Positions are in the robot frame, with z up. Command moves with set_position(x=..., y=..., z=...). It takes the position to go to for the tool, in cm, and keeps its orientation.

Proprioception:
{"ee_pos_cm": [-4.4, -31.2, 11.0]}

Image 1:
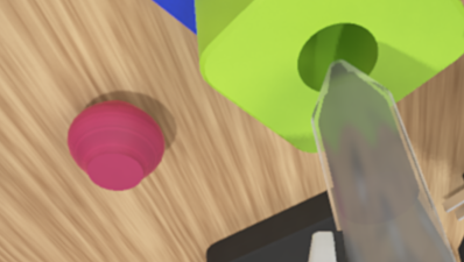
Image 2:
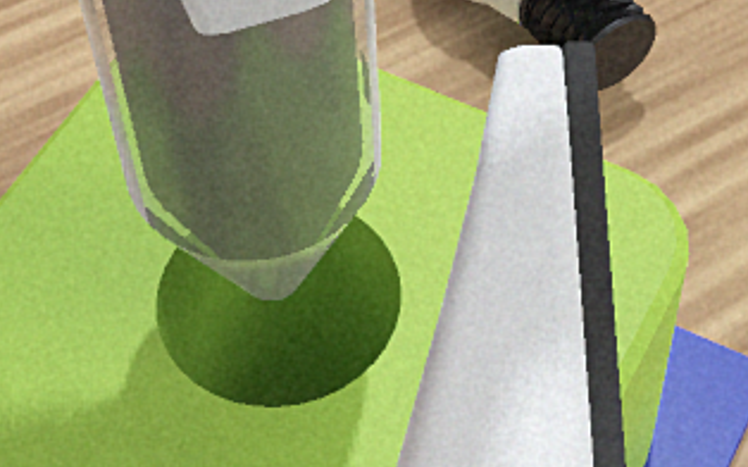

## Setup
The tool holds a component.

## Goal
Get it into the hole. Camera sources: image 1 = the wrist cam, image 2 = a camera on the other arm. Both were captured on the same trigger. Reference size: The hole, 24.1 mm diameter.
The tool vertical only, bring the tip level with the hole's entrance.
set_position(x=-4.4, y=-31.2, z=10.7)
